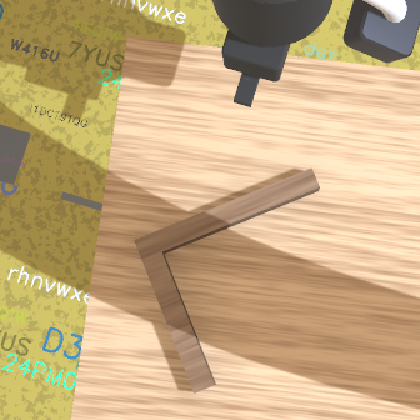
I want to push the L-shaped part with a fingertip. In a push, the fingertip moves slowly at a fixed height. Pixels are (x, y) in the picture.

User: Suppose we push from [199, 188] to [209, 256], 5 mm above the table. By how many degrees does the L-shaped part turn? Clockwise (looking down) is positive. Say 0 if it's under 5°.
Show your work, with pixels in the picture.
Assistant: In the picture, it goes mostly down.
The center of mass is at [207, 260].
The push's line passes through the center of mass.
Pushing down, through the center of mass, slides it with almost no turn.
Answer: 0
